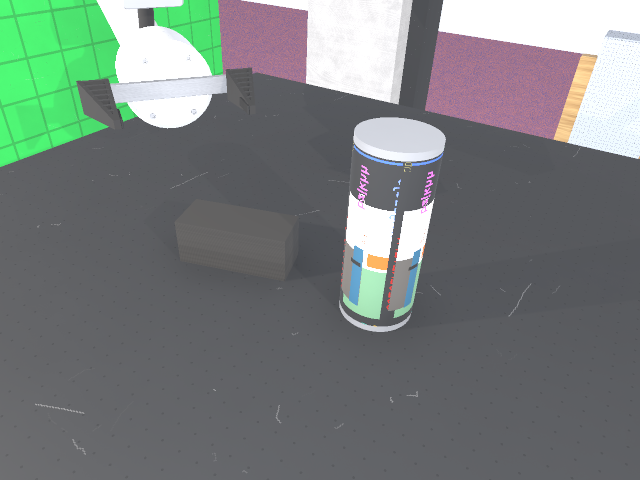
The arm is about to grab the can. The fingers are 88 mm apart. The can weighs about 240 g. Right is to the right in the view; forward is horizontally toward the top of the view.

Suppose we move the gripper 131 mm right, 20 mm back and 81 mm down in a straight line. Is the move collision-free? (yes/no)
no
